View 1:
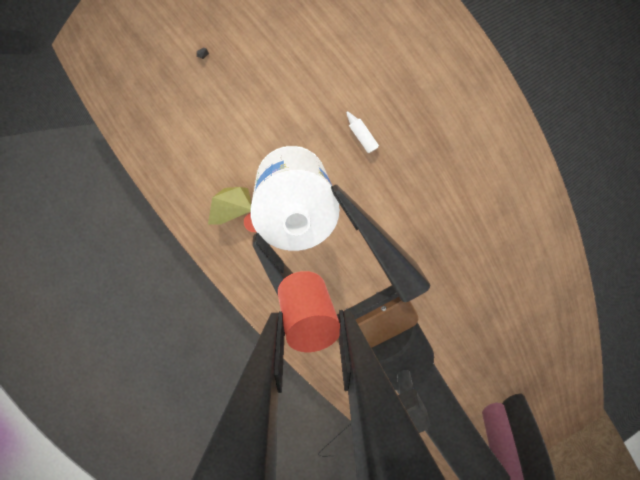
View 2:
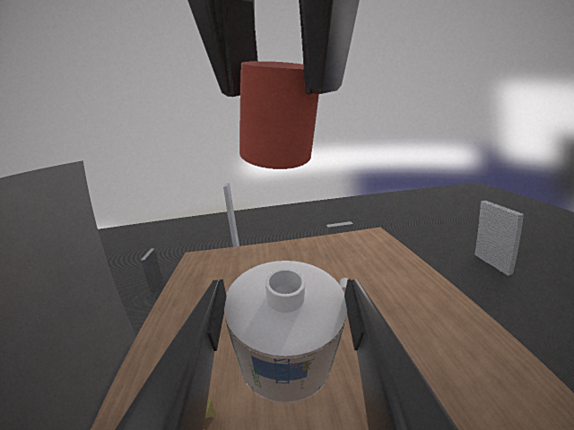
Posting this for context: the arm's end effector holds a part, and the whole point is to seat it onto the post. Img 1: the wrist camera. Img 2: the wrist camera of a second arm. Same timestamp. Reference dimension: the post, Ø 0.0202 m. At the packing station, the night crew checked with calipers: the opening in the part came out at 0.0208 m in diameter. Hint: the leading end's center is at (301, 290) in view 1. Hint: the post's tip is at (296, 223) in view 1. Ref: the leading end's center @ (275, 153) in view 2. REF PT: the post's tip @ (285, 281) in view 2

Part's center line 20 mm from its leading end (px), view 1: (309, 316)
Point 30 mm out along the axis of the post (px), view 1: (299, 246)
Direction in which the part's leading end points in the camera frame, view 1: [-0.22, -0.52, 0.83]
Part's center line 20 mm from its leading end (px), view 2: (279, 99)
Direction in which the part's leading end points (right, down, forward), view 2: [-0.08, 0.81, 0.58]
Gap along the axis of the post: 67 mm
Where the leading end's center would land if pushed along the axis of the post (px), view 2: (278, 284)
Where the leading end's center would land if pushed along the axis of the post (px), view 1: (294, 228)
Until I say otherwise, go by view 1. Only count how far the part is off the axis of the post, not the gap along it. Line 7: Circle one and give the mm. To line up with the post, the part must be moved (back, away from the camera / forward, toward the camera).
Forward, toward the camera, 4 mm
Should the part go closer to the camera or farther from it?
Closer
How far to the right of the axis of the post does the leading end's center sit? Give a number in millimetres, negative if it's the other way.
-2
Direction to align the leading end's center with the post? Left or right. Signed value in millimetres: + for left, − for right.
-2
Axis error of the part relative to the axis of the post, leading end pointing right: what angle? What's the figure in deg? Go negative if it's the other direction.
-5
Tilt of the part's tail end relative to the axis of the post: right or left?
Right
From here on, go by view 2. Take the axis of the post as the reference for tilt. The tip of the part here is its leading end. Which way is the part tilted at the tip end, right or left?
Left
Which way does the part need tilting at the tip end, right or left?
Right
